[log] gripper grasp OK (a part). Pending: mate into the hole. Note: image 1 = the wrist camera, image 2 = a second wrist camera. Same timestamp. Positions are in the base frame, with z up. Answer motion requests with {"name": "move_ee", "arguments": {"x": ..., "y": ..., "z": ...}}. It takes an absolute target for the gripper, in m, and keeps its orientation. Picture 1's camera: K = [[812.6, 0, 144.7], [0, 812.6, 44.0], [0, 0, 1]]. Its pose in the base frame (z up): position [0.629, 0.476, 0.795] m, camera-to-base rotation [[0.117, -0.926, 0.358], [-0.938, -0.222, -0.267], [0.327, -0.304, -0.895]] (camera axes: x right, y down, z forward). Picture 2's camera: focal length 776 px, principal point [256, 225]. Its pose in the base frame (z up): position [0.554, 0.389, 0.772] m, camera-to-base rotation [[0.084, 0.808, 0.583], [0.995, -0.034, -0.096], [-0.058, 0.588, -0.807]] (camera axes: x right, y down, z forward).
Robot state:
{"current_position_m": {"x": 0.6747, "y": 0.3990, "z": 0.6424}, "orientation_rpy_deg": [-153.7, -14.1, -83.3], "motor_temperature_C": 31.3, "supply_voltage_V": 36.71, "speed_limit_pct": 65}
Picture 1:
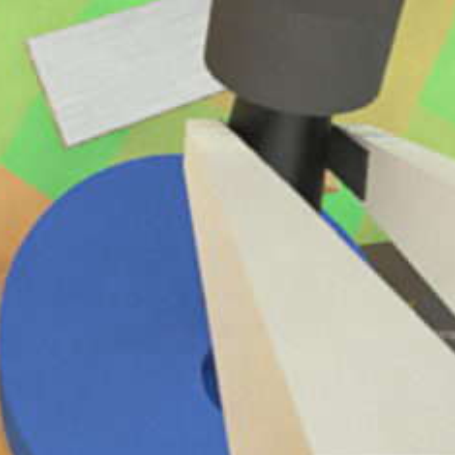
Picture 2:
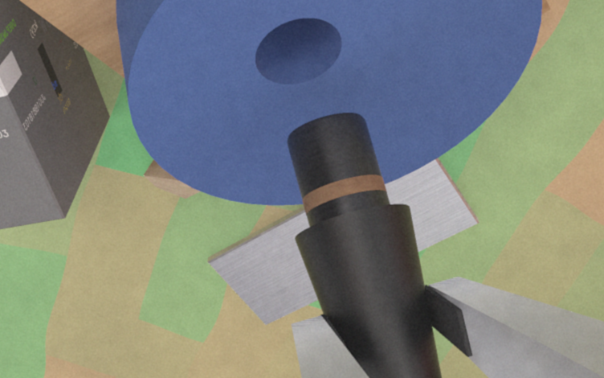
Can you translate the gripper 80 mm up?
{"name": "move_ee", "arguments": {"x": 0.6747, "y": 0.3990, "z": 0.7224}}
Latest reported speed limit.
65%
